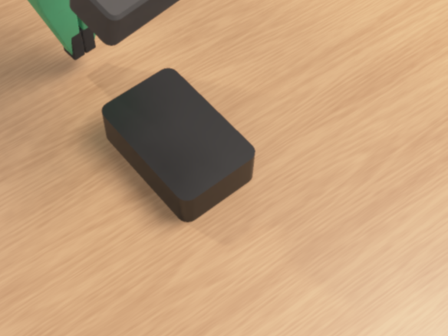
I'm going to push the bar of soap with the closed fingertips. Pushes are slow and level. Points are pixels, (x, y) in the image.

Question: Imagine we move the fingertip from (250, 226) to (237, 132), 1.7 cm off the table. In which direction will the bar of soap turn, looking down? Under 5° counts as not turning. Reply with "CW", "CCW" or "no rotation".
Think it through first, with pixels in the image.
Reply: In the image, it goes mostly up.
The center of mass is at (177, 142). Projected to the push's height, it's at (177, 136).
The push's line passes right of the center of mass.
Pushing up, right of the center of mass, turns it counterclockwise.
Answer: CCW
